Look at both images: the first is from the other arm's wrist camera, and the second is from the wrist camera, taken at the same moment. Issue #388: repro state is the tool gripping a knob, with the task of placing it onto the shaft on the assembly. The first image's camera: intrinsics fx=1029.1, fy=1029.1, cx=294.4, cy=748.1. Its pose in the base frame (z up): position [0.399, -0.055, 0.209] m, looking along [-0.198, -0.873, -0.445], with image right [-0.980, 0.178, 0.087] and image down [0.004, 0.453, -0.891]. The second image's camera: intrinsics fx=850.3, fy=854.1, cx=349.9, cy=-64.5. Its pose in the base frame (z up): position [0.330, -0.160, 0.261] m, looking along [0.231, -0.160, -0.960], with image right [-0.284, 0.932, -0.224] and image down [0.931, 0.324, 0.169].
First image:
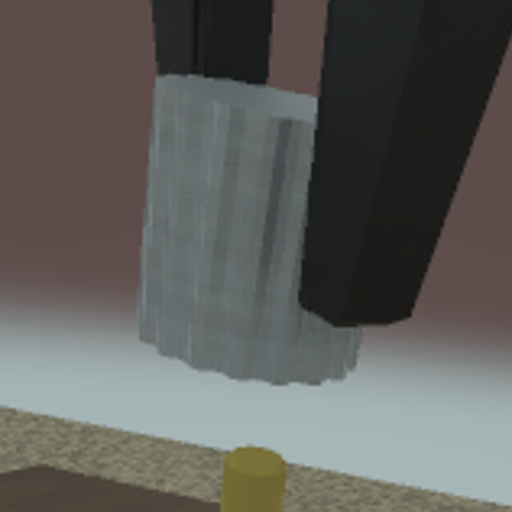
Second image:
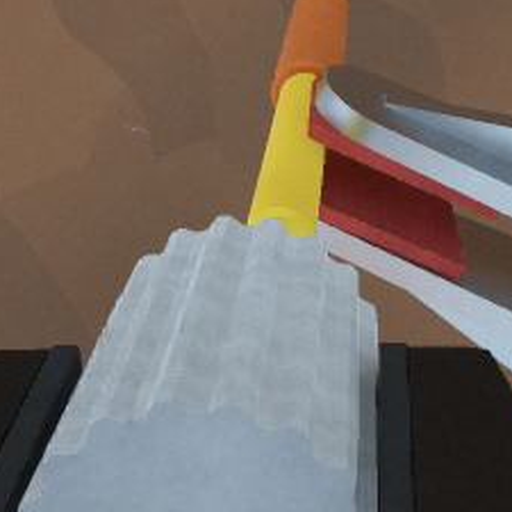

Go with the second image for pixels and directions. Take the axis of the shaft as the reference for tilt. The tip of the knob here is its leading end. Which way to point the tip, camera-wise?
Toward the camera.

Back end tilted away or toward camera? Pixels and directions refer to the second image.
toward

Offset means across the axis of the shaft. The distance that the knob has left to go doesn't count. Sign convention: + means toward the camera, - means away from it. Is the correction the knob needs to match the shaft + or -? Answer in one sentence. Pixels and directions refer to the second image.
The correction is +.

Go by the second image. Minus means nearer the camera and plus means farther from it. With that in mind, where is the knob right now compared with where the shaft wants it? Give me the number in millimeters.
+2.0 mm
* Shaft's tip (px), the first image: [256, 457]
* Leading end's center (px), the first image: [246, 345]
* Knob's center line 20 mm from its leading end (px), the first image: [278, 127]
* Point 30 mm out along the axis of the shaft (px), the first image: [288, 151]
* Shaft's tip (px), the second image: [279, 243]
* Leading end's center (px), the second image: [246, 338]
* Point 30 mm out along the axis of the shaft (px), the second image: [230, 509]
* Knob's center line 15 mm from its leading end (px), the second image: [216, 476]
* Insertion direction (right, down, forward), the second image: [0.02, -0.23, 0.97]
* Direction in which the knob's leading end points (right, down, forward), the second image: [0.02, -0.18, 0.98]
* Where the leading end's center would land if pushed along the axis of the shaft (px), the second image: [262, 257]
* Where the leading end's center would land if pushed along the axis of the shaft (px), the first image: [237, 451]

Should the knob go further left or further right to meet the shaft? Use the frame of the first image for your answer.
right

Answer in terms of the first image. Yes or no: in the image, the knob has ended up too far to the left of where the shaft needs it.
Yes
